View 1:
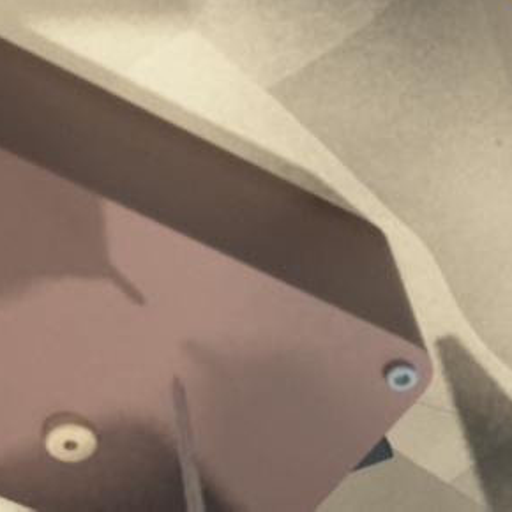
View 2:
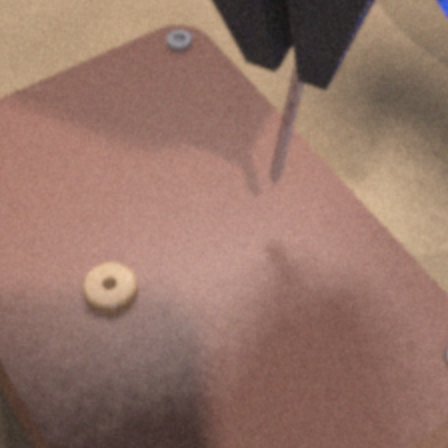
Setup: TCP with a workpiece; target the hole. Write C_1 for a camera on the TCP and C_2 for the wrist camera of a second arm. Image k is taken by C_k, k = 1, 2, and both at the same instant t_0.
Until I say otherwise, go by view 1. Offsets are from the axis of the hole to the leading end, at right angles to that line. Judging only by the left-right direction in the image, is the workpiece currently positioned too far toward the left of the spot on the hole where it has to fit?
No
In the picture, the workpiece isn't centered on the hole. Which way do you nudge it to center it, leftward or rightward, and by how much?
Leftward, 14.6 mm
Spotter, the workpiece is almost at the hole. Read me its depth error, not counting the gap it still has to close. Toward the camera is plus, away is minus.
+22.3 mm
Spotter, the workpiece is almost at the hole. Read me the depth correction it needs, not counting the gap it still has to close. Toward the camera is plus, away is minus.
-22.3 mm
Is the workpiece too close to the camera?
Yes.
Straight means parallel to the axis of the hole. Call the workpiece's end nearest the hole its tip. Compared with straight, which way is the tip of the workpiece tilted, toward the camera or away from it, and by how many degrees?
Away from the camera, 4.9°
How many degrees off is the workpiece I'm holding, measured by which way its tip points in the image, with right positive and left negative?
-4.8°
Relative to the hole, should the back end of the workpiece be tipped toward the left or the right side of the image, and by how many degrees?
Toward the left side, 4.8 degrees
